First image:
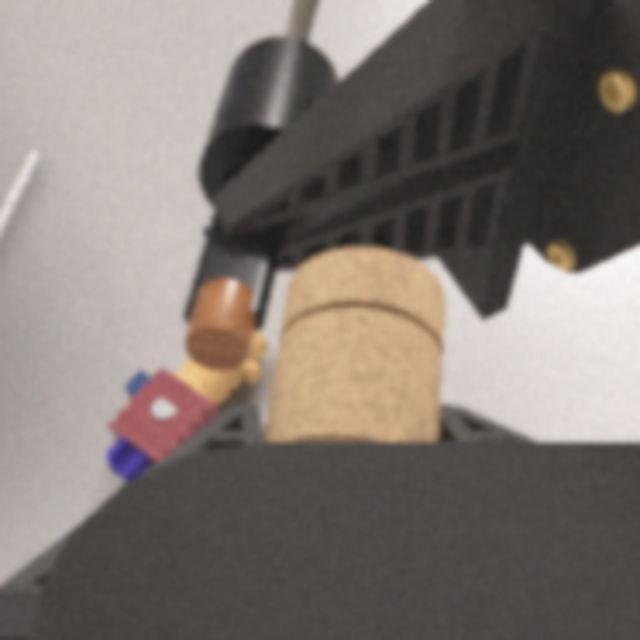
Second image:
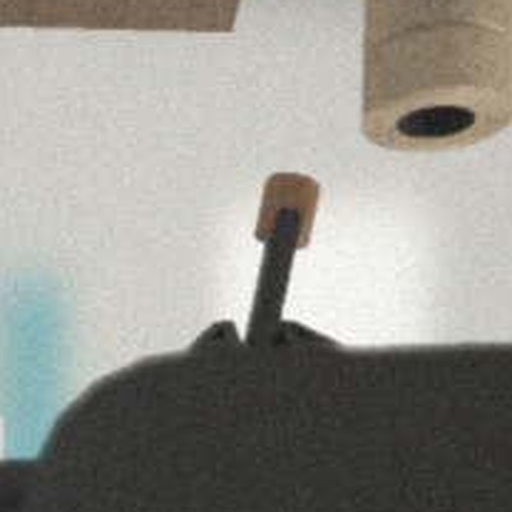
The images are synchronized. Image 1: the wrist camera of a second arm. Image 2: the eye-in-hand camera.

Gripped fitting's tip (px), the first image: (215, 350)
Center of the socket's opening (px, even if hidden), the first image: (365, 300)
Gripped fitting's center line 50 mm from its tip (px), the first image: (272, 130)
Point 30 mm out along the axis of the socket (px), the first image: (386, 113)
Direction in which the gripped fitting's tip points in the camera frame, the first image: [-0.19, 0.77, -0.60]
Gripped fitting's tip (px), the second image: (293, 183)
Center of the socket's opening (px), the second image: (435, 122)
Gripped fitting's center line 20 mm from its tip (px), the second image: (265, 312)
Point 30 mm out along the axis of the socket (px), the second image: (431, 364)
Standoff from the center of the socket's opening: 1.5 mm
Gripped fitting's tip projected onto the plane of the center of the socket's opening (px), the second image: (293, 174)
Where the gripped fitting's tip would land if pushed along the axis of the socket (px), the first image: (214, 359)
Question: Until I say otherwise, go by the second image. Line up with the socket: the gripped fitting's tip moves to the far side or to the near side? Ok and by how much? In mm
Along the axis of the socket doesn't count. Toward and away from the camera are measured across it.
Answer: Near side, 14.4 mm
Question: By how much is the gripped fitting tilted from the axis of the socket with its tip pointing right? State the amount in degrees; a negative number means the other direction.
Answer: 9.4
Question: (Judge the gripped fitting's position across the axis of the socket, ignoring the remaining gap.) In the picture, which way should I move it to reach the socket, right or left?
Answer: right
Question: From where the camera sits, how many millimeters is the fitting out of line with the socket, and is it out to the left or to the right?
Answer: 18.3 mm, to the left
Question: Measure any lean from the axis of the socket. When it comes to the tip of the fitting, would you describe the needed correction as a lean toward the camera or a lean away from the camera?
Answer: Toward
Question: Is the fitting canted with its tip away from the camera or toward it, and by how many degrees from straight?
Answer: Tip away from the camera, 3.1°
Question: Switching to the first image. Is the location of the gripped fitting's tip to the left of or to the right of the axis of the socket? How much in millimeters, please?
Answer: Left, 16.8 mm
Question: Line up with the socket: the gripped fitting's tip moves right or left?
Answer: Right
